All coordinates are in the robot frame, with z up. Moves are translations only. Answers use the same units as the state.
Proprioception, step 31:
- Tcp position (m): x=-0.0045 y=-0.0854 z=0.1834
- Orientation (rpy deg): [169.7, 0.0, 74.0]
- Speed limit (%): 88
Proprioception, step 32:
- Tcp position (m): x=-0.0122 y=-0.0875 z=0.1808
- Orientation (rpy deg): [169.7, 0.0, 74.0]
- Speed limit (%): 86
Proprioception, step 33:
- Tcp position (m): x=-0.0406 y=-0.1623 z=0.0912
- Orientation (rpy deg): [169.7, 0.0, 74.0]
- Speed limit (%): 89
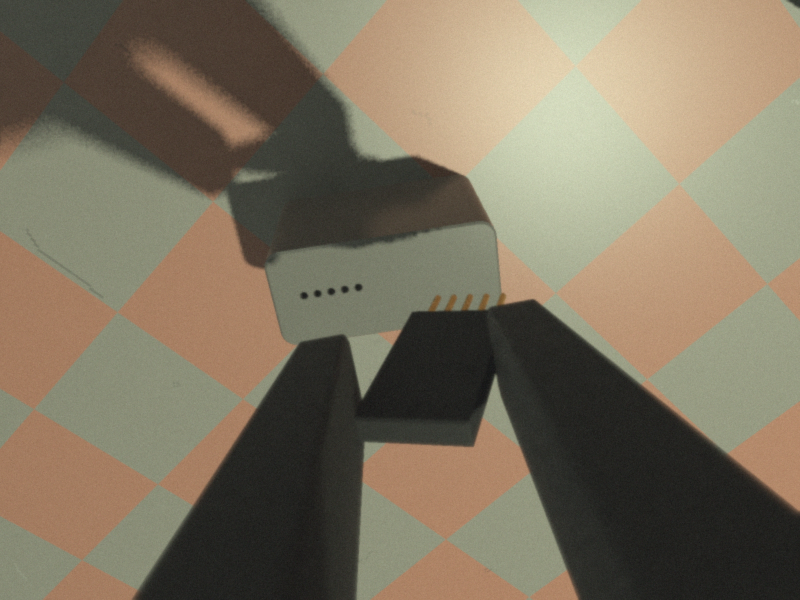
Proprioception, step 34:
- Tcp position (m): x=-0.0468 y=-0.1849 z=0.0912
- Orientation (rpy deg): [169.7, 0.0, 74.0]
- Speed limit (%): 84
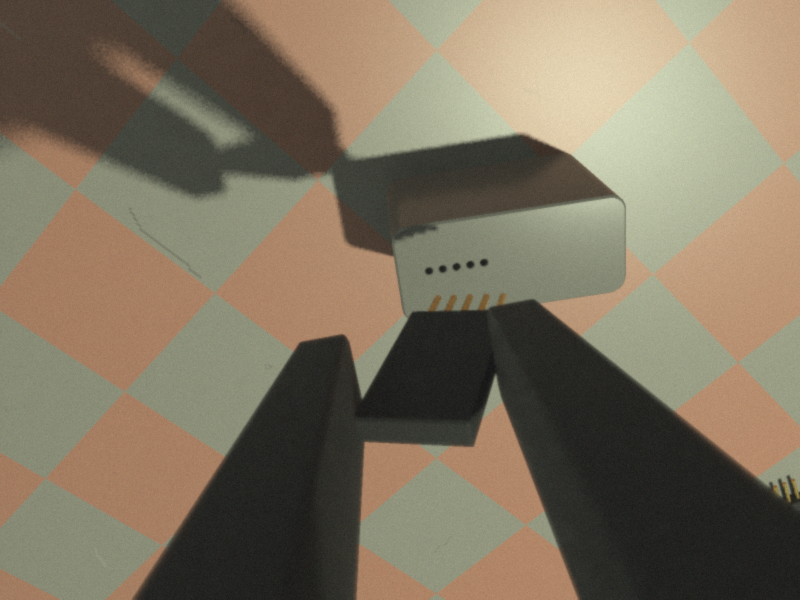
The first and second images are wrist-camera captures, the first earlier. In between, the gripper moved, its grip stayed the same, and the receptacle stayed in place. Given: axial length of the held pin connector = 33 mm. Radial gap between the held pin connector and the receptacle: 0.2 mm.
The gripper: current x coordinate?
-0.0468

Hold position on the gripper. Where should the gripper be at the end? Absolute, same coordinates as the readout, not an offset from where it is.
x=-0.0468 y=-0.1849 z=0.0912

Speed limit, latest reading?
84%
